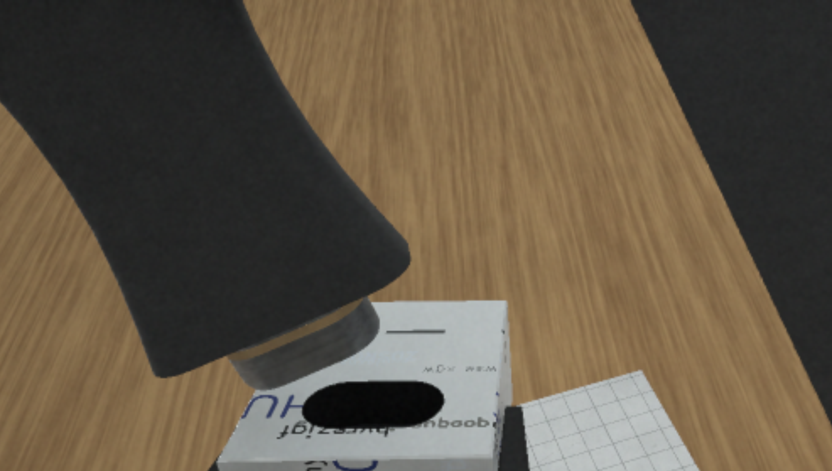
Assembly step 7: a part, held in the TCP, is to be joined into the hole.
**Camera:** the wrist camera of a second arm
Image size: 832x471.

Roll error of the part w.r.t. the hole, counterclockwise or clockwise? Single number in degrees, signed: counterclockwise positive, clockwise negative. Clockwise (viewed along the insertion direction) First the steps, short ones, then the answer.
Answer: Across its leading end, its midline runs from (252, 380) to (378, 326)
Matched to the hole, that would run from (255, 372) to (377, 334)
So it's rolled about 13° counterclockwise
Final answer: +13

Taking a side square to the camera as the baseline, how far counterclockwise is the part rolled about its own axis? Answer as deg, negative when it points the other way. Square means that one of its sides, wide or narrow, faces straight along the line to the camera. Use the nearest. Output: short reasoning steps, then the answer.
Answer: Across its leading end, its midline runs from (252, 380) to (378, 326)
Square to the camera, that would run from (253, 388) to (376, 320)
So it's rolled about 15° clockwise
Final answer: -15

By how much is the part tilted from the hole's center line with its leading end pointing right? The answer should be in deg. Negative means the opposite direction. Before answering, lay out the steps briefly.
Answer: Leading end at (315, 353)
30 mm back along its center line: (140, 71)
If it were straight, that would be at (249, 51)
The difference has a component of 116.0 px left
At about 12.73 px/mm, that's 116.0 / 12.73 = 9.1 mm
Its rear end leans asin(9.1 / 30) = 18° that way, so its leading end points right
Final answer: +18

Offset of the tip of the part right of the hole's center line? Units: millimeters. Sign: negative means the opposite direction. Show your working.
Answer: Leading end at (315, 353), hole at (373, 403)
Gap along the axis ≈ 7.5 mm
Pushed straight in, it lands at (328, 411)
Its miss has a component of 45.9 px left
Scale that way ≈ 9.26 px/mm
Offset = 45.9 / 9.26 = 5.0 mm
Final answer: -5.0

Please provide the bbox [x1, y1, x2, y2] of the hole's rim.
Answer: [301, 380, 444, 429]

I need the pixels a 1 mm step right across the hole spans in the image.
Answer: 9.1

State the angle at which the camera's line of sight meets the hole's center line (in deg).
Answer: 56 degrees

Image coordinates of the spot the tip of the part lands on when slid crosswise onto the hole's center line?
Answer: (363, 346)
